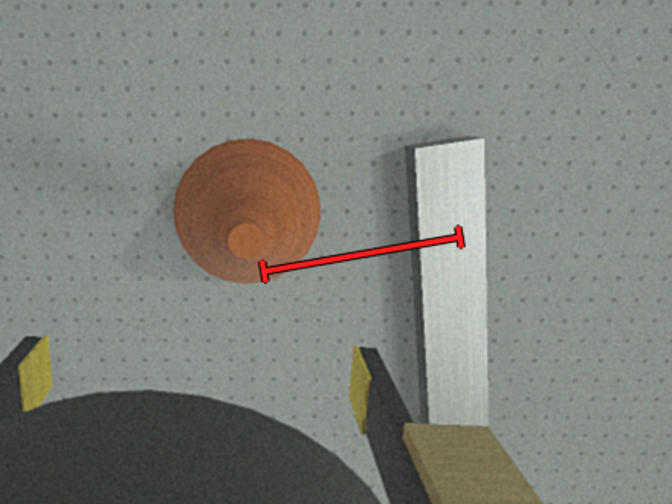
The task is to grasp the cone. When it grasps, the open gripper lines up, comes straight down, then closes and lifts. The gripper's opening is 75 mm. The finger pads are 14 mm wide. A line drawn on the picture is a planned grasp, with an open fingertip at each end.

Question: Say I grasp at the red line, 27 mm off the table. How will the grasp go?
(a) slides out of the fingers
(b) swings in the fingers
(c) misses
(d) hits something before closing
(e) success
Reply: d
